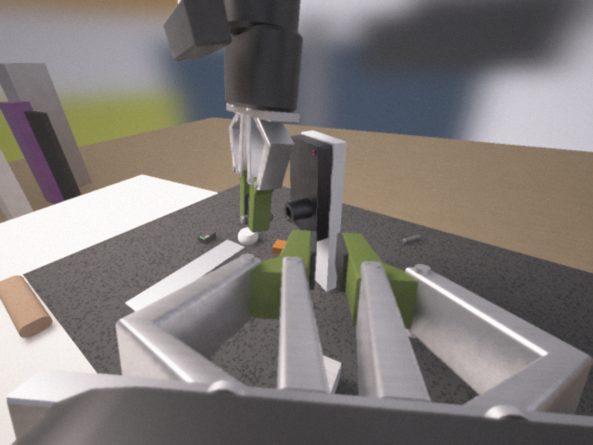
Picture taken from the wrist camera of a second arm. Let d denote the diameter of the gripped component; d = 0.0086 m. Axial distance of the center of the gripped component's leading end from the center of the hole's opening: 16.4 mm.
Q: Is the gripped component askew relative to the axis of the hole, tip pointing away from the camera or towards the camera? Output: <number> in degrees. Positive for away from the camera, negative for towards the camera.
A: 5

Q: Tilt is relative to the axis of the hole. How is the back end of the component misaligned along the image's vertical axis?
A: Tilted up

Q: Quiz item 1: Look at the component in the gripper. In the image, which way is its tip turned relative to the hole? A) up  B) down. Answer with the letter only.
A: B

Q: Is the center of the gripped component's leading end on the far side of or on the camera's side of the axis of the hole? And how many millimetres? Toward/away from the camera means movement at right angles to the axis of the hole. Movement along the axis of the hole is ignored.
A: Can't tell exactly from this view: somewhere between 2 mm to the camera's side and 8 mm to the far side. A closer look or another angle would help.

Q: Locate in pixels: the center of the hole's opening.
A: (288, 213)

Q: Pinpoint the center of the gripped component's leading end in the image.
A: (272, 216)

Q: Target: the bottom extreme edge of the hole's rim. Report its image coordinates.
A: (289, 218)

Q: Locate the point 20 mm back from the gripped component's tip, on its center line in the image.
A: (252, 219)

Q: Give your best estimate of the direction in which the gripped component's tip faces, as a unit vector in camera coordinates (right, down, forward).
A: [0.86, -0.12, 0.49]

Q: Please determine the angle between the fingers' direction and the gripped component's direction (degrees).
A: 90

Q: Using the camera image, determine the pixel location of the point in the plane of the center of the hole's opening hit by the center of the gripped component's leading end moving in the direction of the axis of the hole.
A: (287, 212)

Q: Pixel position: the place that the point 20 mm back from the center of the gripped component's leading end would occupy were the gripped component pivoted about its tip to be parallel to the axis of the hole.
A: (252, 221)
